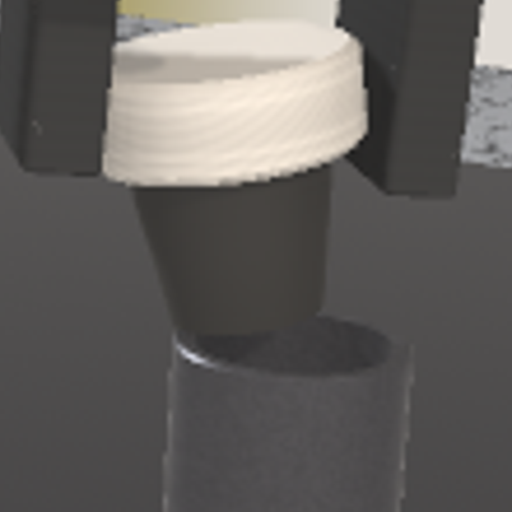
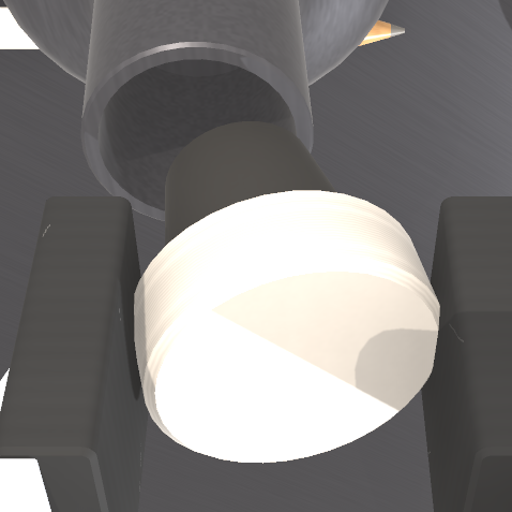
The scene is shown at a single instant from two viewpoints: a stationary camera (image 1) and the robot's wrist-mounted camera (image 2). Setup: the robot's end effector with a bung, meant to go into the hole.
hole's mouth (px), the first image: (293, 341)
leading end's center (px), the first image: (246, 309)
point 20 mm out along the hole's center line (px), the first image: (305, 166)
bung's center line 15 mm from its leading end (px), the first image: (231, 180)
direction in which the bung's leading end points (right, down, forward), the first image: [0.11, 0.95, 0.30]
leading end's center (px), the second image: (239, 181)
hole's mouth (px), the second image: (198, 142)
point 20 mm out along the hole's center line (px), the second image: (199, 266)
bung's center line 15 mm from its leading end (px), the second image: (267, 272)
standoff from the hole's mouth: 2.6 mm
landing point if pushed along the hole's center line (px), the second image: (238, 166)
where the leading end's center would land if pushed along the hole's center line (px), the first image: (245, 332)

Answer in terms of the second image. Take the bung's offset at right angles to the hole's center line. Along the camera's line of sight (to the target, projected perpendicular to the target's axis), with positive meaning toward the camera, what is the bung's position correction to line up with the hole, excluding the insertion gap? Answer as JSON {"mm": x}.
{"mm": 3.7}

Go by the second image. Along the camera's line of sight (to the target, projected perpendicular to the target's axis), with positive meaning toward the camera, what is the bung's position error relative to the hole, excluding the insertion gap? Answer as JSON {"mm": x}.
{"mm": -3.7}

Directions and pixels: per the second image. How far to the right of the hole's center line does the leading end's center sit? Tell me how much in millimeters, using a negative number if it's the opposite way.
4.6

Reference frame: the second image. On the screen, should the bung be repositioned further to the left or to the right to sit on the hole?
It should be repositioned further to the left.

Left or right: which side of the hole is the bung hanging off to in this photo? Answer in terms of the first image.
left

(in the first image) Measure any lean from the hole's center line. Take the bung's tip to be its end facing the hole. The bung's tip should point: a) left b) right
a

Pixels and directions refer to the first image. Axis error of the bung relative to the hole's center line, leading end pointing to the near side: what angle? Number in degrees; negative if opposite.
-2.2
